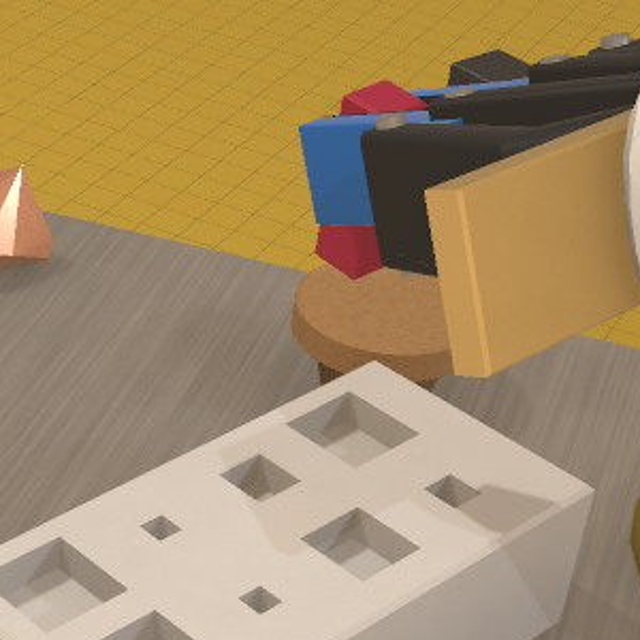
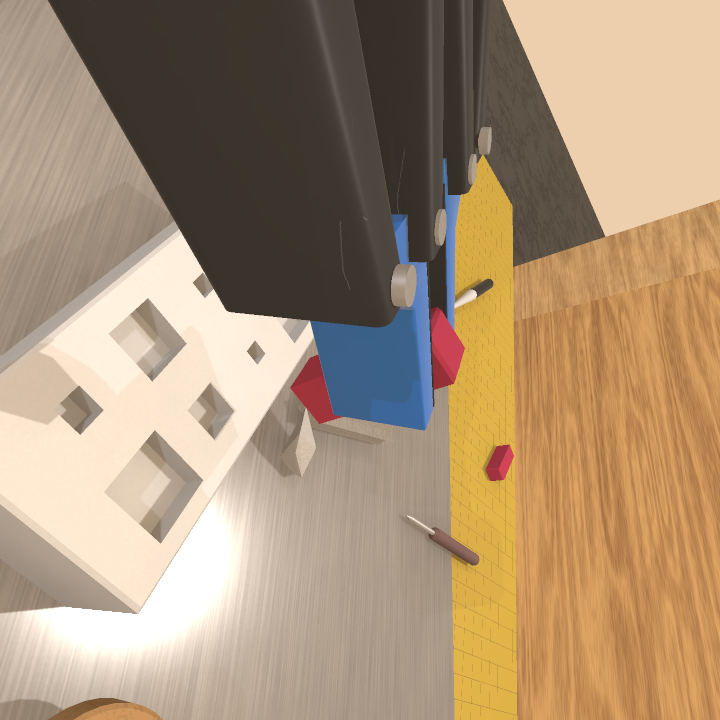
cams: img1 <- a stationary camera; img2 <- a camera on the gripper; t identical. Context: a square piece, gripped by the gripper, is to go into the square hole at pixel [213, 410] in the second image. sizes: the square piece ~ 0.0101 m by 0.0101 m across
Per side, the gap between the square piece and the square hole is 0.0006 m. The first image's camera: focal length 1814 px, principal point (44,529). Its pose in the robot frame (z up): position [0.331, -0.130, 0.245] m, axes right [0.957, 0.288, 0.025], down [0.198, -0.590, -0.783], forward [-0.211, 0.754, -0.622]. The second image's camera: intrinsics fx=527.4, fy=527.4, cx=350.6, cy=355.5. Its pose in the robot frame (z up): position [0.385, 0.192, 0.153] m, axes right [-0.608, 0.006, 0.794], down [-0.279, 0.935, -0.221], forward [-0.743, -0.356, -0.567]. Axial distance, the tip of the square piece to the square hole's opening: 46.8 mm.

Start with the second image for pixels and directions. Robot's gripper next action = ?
Tilt the square piece's back end 4° down in the image, pivoting on its tip. Turn it 2° counterclockwise, as seen from its back end. Move the square piece 1 mm up in the image and 13 mm farther from the camera. Then guide it straight in.
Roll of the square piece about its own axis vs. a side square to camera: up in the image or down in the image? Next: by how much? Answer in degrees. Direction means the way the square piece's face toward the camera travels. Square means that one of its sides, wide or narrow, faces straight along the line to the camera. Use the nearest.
Down, 28°
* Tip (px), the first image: (353,260)
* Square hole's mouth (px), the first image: (260,476)
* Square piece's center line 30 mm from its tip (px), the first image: (383,112)
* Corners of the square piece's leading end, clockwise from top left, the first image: (319,256), (354,241), (388,265), (353,280)
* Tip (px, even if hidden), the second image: (312,391)
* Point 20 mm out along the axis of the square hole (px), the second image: (263,398)
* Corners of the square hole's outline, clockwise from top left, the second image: (211,382), (235,410), (215,439), (189,410)
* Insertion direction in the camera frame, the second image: [-0.79, 0.22, 0.57]
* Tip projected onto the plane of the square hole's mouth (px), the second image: (176,424)
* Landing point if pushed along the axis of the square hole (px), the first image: (322,470)
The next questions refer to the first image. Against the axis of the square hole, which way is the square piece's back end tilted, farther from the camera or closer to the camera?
Closer
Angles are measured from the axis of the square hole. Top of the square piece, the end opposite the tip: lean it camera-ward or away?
Away
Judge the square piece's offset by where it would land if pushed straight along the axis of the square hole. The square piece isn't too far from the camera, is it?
Yes, it is.
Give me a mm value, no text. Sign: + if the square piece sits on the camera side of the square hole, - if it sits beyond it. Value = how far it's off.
-5
